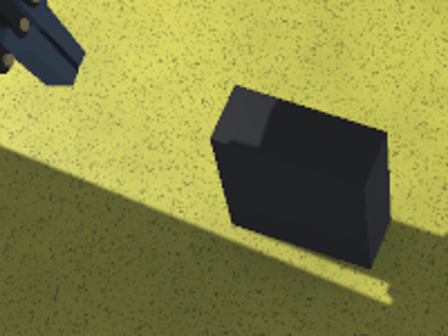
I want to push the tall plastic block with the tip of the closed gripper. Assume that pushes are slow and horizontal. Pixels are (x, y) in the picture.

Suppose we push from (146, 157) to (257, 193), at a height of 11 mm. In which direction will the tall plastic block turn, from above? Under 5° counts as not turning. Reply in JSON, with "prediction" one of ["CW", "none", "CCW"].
{"prediction": "none"}
